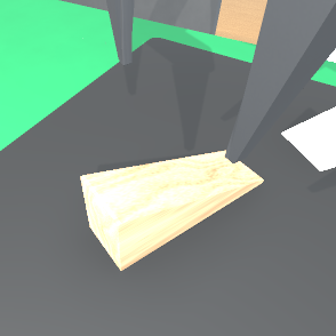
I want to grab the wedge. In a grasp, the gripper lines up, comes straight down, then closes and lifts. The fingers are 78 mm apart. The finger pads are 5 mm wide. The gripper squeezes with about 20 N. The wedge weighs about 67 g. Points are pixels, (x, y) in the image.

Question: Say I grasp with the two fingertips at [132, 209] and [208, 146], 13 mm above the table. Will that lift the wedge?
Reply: No.
